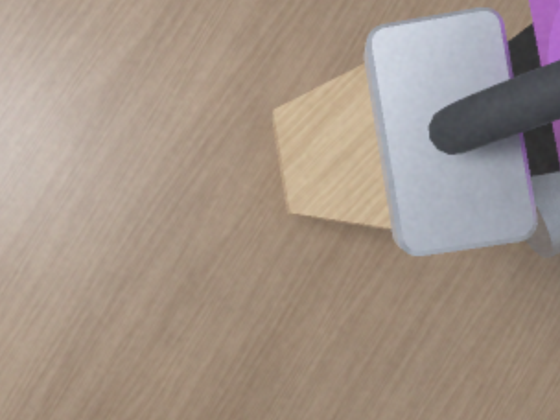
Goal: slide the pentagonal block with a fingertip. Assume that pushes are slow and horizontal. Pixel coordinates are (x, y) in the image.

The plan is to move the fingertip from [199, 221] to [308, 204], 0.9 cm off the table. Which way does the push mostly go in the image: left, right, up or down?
right

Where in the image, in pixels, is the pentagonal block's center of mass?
[348, 153]

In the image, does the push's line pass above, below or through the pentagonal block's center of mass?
Below it

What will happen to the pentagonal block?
It slides, and turns counterclockwise by about 5° (seen from above).
